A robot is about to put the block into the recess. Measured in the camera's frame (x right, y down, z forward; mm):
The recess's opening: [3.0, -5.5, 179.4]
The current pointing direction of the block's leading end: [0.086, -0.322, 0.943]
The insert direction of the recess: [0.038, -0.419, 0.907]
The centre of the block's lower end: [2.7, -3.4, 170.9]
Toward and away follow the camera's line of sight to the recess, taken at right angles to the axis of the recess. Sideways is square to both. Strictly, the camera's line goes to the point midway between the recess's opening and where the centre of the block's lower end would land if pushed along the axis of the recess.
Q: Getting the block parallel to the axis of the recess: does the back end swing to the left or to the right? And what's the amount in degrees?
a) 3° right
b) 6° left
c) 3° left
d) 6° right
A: a
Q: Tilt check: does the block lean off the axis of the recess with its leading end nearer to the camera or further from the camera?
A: Further
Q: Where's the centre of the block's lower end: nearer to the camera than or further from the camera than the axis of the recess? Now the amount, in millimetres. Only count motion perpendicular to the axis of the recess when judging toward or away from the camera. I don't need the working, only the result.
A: 1.7 mm nearer
